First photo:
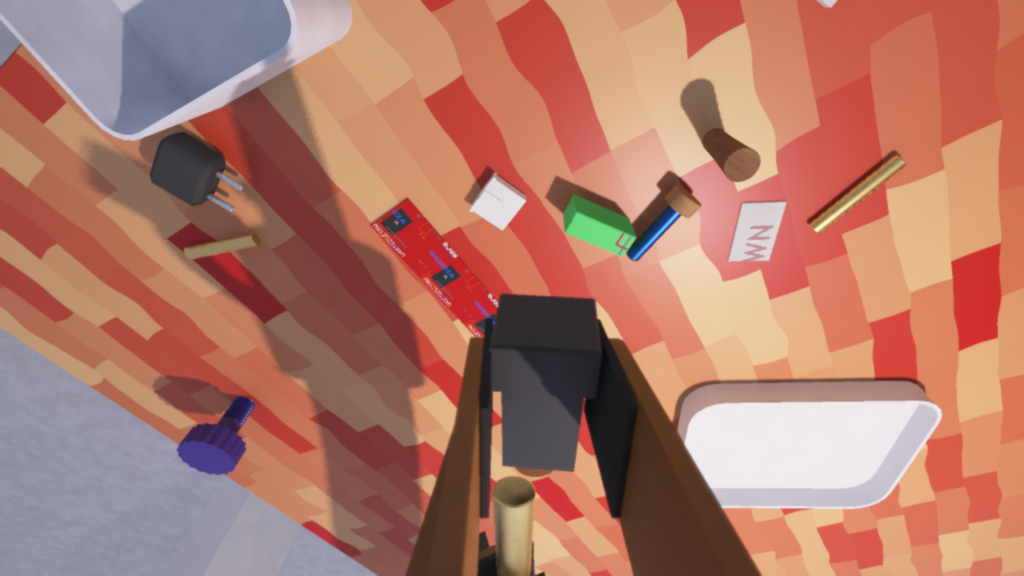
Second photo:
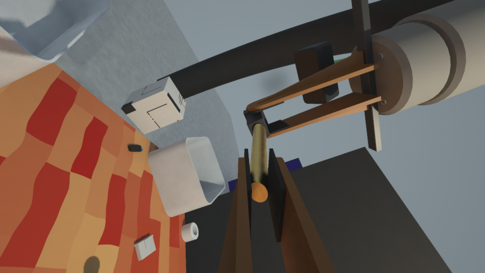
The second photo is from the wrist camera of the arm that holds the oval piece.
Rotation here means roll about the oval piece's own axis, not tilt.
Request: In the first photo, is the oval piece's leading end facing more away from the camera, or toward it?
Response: Toward
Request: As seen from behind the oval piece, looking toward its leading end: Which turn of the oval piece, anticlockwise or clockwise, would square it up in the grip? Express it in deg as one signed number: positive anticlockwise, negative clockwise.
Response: -21
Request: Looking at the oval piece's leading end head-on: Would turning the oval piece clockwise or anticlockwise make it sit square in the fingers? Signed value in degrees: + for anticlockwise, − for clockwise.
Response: 21
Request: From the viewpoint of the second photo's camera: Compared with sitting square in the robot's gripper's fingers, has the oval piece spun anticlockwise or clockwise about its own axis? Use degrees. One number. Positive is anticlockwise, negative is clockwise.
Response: 21
